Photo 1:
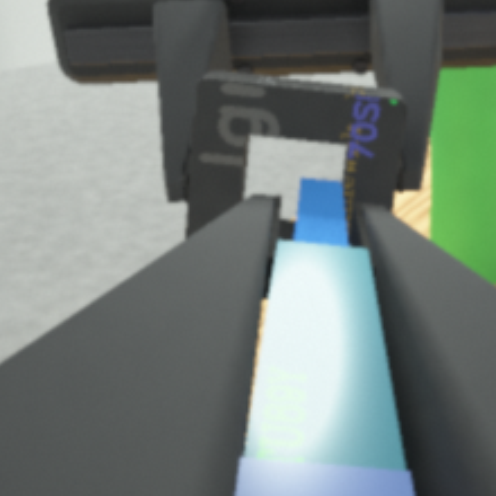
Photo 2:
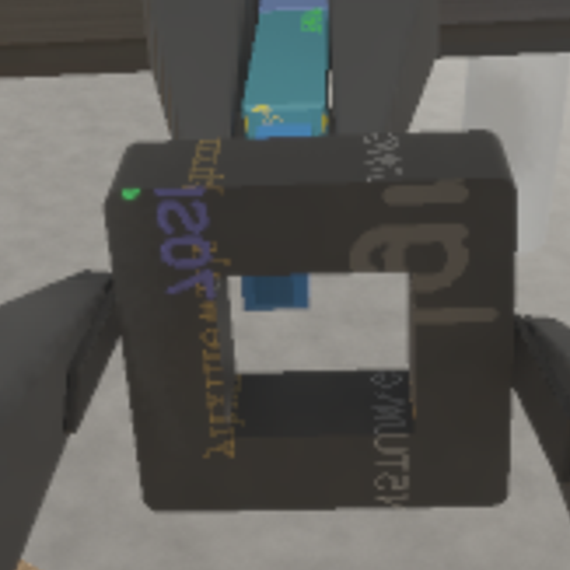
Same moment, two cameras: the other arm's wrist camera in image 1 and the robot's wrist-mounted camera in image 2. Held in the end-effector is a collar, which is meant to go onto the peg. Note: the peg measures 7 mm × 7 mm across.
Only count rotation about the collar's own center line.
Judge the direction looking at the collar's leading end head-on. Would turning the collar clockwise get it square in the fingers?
no
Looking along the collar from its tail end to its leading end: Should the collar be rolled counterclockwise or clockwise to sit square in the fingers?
clockwise
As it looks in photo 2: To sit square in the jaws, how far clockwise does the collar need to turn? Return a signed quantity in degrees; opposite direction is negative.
9
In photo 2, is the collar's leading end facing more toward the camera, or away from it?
away
